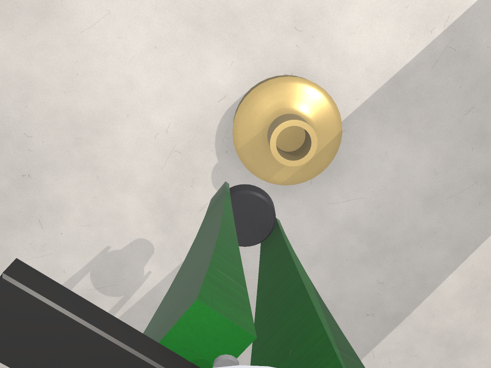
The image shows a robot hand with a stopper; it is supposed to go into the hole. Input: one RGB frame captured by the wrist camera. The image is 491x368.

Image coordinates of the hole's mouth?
(293,143)

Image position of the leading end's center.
(244,198)

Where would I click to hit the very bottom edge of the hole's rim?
(293,160)

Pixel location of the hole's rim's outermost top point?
(294,125)

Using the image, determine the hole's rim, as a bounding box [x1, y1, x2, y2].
[276, 125, 311, 160]

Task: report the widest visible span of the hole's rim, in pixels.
36

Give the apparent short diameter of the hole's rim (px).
34

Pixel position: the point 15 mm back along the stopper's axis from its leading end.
(244,210)

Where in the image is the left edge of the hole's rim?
(276,143)

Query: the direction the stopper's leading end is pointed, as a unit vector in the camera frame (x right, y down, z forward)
[0.00, -0.35, 0.94]

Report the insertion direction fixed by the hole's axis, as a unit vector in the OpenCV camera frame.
[-0.01, -0.28, 0.96]

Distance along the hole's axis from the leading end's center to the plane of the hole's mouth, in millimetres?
Unclear from nearly end-on: about 22 to 49 mm. A look from the side would help.

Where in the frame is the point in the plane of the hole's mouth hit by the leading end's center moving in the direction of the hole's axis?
(244,176)

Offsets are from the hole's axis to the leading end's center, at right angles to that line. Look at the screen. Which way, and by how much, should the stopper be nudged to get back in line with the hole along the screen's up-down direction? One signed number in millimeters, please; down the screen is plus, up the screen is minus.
-19.3 mm

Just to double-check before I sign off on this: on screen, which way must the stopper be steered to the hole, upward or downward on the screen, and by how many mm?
Upward, 19.3 mm

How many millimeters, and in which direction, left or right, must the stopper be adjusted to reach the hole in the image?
28.5 mm, right

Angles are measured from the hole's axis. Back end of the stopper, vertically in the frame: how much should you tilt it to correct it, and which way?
4°, up

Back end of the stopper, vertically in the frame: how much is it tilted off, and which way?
4°, down

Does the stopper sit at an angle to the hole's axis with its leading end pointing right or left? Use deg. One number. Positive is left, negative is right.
-1

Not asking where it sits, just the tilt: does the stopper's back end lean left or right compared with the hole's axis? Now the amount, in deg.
1° left
